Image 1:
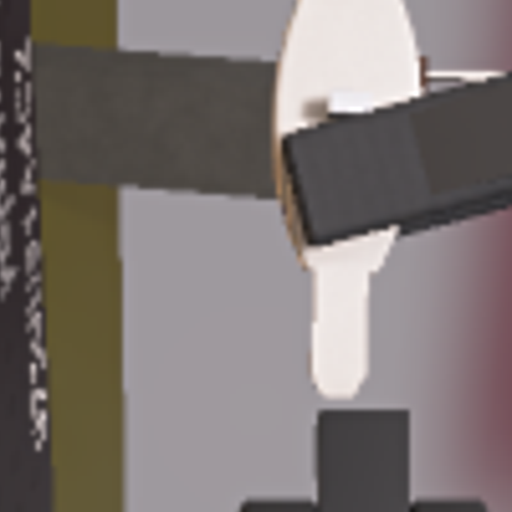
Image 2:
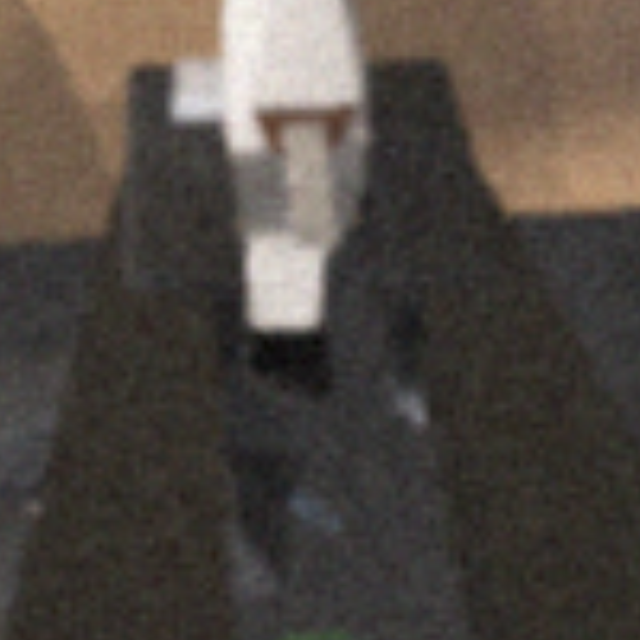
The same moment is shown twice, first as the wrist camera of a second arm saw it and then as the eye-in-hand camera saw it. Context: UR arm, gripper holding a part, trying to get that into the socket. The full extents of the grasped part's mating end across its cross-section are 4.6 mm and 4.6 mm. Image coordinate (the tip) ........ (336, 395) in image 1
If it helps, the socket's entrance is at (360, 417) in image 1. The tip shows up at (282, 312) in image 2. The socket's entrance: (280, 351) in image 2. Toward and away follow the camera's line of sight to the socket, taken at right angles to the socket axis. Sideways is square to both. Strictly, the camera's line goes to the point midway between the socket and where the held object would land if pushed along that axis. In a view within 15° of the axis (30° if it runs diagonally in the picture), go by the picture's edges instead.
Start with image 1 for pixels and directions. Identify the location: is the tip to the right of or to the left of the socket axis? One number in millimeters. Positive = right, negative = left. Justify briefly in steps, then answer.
Tip at (336, 395), socket at (360, 417)
Gap along the axis ≈ 2.0 mm
Pushed straight in, it lands at (336, 417)
Its miss has a component of 24.1 px left
Scale that way ≈ 11.44 px/mm
Offset = 24.1 / 11.44 = 2.1 mm
=> -2.1

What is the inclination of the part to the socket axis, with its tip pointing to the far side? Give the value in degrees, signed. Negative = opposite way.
12

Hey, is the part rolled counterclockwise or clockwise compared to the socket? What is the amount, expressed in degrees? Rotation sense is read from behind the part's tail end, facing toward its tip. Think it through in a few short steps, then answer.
Across its tip, its midline runs from (321, 395) to (352, 396)
Matched to the socket, that would run from (321, 395) to (352, 396)
So it's rolled about 0°
=> 0°
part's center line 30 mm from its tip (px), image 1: (346, 52)
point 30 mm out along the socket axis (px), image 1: (356, 95)
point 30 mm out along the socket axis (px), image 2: (394, 68)
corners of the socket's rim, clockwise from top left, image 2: (246, 321), (309, 329), (314, 382), (250, 375)
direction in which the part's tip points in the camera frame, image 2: [0.02, 0.73, 0.68]
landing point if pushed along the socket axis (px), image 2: (276, 328)

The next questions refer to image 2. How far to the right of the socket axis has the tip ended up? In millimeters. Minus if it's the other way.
-0.9

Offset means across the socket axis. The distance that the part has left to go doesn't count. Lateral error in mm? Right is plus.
-0.9 mm
